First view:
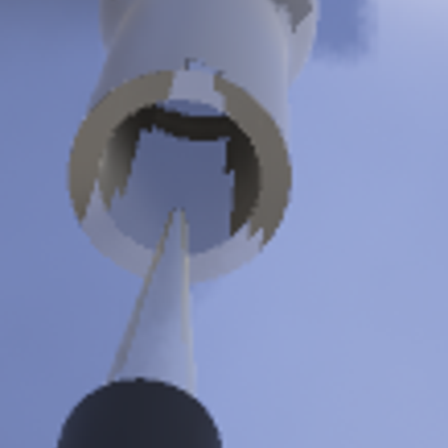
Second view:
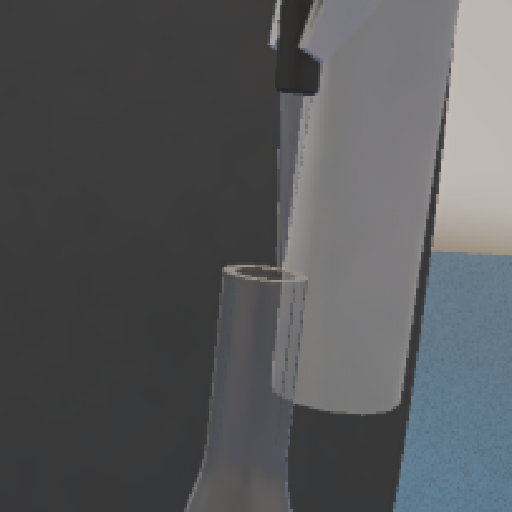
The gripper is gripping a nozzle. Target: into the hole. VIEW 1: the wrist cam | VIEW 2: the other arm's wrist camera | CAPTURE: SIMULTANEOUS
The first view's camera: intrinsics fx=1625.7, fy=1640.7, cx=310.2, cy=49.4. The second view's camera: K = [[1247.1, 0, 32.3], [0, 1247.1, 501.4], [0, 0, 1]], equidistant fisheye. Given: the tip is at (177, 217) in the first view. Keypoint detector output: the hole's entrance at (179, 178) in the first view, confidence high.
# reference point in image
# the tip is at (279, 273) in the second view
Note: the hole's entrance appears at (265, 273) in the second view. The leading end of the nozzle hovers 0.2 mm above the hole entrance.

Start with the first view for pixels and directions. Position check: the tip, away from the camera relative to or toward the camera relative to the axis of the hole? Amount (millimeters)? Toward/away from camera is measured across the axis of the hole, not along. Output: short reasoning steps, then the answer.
The first view: tip at (177, 217), hole at (179, 178)
The second view: tip at (279, 273), hole at (265, 273)
Let g be the gap along the axis, d the offset away from the first view's camera, and s the offset to the right in the first view
s ≈ 0.3 mm
In the first view it looks 3.1 mm out along the axis: 0.32 g + 0.95 d = 3.1
In the second view it looks 0.4 mm out along the axis: 0.98 g + 0.06 d + 0.16 s = 0.4
Solving: g = 0.2 mm, d = 3.2 mm
Answer: 3.2 mm away
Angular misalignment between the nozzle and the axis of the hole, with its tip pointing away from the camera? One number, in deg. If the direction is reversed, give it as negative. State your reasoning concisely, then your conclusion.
Tip at (177, 217)
30 mm back along its center line: (152, 377)
If it were straight, that would be at (151, 375)
The difference has a component of 1.9 px away from the camera
At about 14.37 px/mm, that's 1.9 / 14.37 = 0.1 mm
Its rear end leans asin(0.1 / 30) = 0° that way
Answer: 0
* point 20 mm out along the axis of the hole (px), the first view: (164, 269)
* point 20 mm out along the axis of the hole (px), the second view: (274, 182)
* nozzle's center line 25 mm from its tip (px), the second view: (290, 159)
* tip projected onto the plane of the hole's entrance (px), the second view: (279, 273)
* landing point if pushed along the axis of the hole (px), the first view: (177, 216)
